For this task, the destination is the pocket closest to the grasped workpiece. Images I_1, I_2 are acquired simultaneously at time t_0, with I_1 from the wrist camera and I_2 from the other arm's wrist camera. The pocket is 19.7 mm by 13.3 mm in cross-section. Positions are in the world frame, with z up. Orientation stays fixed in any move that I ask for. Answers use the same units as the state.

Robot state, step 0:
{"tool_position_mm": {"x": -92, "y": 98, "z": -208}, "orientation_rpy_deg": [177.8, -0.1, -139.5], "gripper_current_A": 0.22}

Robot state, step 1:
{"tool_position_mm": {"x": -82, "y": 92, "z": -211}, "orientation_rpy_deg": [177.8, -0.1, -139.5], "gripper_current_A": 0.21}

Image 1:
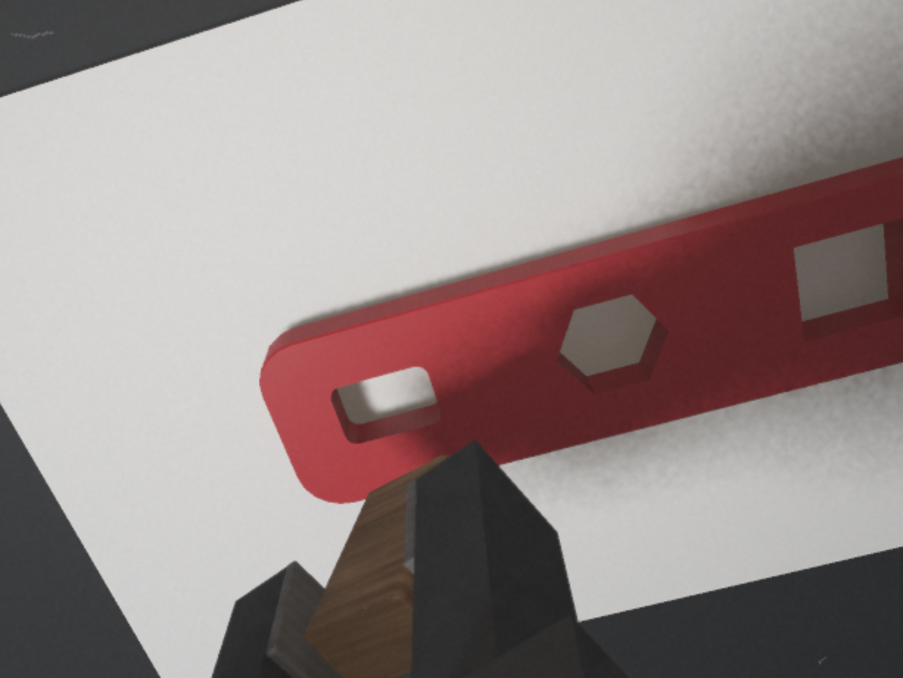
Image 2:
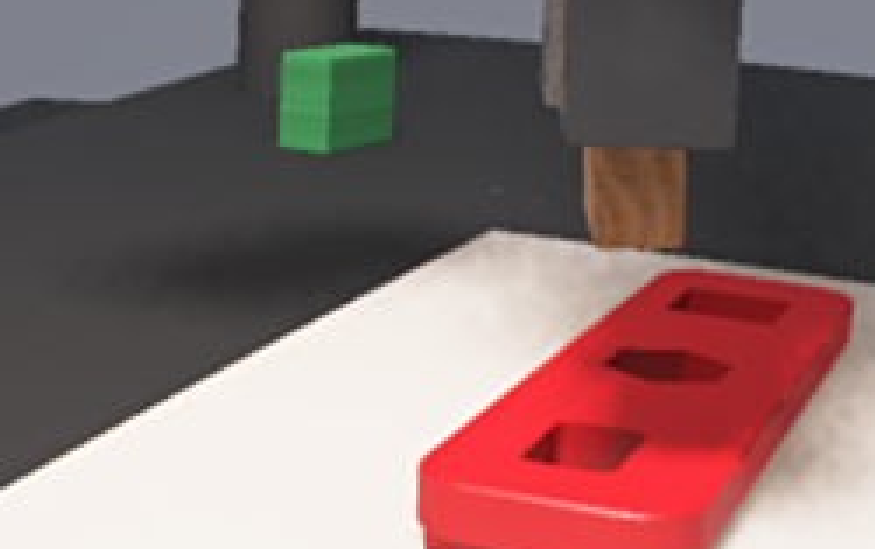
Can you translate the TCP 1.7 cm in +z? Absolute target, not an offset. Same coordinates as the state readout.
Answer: {"x": -82, "y": 92, "z": -194}
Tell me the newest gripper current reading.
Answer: 0.21 A
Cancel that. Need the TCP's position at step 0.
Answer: {"x": -92, "y": 98, "z": -208}
